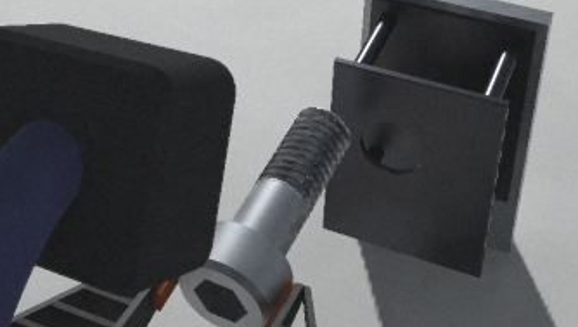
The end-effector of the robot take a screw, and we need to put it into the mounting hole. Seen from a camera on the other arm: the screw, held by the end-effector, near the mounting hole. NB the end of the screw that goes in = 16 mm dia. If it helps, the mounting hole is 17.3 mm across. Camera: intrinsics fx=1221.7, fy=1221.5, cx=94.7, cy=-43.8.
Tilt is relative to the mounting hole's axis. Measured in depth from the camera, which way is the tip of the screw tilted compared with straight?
Toward the camera

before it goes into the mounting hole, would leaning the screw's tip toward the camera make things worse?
yes

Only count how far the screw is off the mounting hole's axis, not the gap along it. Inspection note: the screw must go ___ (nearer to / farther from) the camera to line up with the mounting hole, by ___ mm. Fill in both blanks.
Farther from, 3.4 mm

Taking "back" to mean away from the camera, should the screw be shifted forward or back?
back

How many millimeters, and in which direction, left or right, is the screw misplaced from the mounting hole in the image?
17.7 mm, left

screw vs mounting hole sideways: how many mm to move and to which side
17.7 mm, right
